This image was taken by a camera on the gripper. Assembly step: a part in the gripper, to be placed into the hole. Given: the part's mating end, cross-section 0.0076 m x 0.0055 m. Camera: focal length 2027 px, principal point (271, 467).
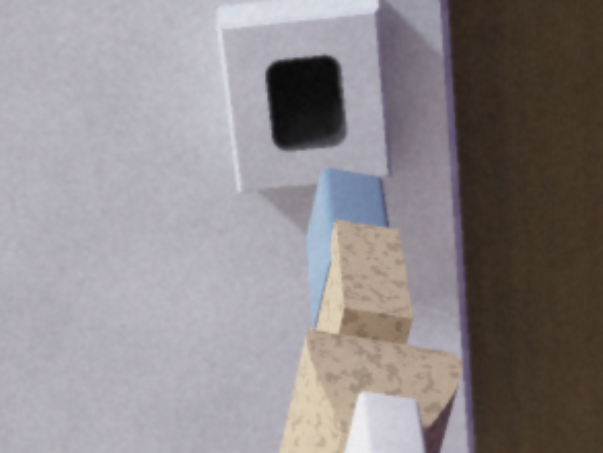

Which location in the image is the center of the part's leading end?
(343, 209)

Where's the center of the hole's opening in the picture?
(306, 103)

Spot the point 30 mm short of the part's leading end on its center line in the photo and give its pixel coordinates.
(362, 380)

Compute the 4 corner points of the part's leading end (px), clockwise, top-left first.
(321, 164), (384, 175), (365, 253), (304, 243)

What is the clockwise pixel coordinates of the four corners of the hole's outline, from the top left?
(266, 63), (337, 56), (345, 142), (276, 150)

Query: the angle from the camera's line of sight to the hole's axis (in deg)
22°

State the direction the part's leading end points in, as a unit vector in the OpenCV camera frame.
[-0.02, -0.53, 0.85]

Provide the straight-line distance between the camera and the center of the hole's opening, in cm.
19.4 cm

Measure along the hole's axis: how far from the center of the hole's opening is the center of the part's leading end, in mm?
18 mm

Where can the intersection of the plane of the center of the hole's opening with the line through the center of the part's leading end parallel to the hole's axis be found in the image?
(334, 129)

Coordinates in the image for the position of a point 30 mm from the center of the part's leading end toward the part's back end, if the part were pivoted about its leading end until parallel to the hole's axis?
(364, 380)

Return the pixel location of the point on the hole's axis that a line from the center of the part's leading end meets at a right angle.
(313, 183)

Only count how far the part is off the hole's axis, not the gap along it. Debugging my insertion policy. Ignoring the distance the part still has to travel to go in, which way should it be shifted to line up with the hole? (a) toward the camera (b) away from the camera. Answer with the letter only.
a

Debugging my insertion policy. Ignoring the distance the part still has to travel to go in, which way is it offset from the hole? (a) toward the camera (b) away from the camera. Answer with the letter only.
b

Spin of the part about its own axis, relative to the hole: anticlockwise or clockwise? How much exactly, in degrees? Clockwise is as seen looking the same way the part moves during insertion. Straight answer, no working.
clockwise, 17°

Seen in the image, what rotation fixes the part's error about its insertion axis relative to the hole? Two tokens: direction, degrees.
anticlockwise 17

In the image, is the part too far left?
No

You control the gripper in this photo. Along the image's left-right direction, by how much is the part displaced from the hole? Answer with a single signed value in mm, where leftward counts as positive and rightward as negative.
-2 mm
